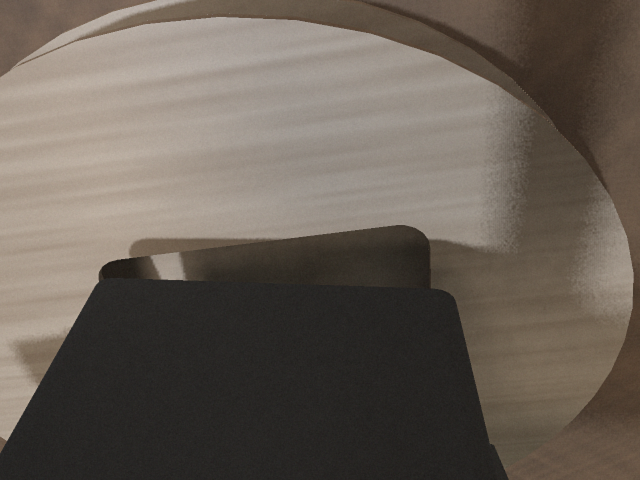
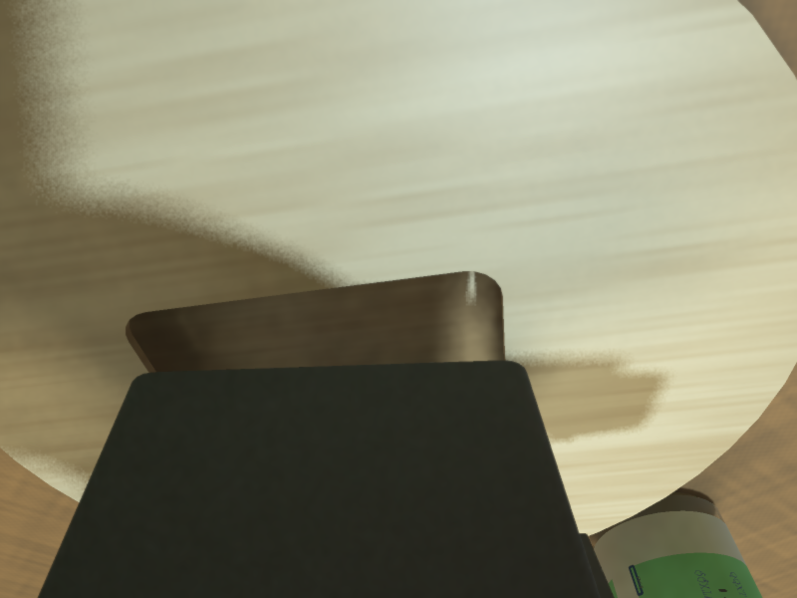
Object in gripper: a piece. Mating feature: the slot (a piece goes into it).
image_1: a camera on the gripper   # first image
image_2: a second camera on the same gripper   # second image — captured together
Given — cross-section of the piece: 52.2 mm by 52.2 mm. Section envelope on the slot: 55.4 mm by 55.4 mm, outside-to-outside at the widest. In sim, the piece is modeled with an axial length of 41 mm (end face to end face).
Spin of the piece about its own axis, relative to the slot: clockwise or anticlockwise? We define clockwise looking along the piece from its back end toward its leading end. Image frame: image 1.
Clockwise
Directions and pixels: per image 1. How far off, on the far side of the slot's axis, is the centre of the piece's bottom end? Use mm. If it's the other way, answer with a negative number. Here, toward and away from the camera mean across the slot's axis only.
-2.6
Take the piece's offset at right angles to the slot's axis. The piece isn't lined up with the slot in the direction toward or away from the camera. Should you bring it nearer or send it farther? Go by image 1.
Farther
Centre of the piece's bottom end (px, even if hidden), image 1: [280, 387]
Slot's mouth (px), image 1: [286, 353]
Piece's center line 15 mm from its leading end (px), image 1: [270, 473]
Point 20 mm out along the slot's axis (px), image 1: [280, 454]
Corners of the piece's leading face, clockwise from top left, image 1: [99, 277], [451, 289], [409, 465], [165, 454]
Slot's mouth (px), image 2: [343, 417]
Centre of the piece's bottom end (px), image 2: [342, 475]
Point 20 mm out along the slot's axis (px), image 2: [333, 530]
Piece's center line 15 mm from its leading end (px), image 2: [339, 570]
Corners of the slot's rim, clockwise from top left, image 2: [111, 316], [501, 266], [510, 490], [241, 514]
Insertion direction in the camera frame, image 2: [0.00, -0.64, 0.77]
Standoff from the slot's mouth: 9.5 mm
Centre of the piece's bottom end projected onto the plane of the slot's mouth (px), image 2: [346, 427]
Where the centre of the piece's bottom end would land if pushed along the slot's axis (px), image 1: [283, 344]
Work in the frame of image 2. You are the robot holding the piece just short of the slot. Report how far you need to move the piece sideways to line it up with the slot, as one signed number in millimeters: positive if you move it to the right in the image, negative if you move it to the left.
-0.7 mm
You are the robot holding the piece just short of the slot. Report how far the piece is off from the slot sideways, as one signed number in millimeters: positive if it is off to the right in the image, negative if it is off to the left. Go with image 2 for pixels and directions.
+0.7 mm
